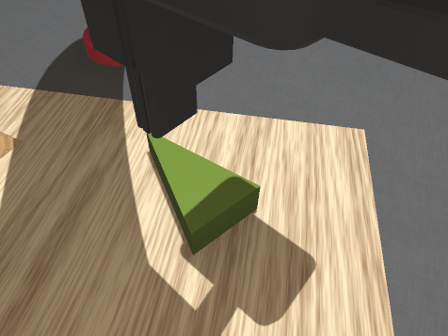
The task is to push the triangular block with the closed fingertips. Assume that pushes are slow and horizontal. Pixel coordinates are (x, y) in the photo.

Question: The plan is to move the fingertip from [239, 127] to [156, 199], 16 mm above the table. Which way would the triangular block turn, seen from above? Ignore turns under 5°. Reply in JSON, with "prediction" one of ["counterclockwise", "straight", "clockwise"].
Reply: {"prediction": "counterclockwise"}
